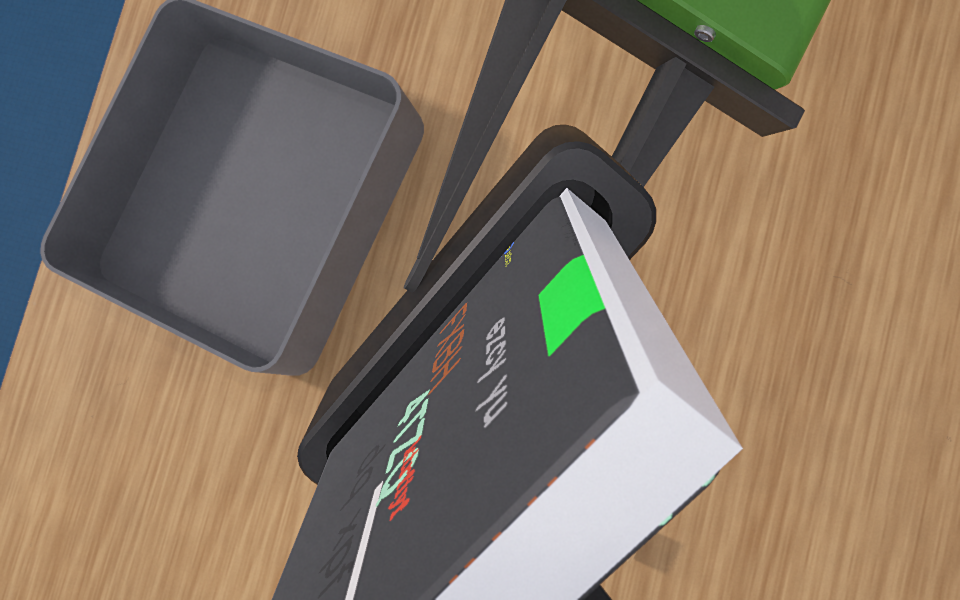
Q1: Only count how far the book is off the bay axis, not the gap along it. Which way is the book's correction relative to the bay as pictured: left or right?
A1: Right
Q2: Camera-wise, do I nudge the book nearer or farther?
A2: nearer
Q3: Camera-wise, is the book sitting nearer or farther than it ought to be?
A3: farther
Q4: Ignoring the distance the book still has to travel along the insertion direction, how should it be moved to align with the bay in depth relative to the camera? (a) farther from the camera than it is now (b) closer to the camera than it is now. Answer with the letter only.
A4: b
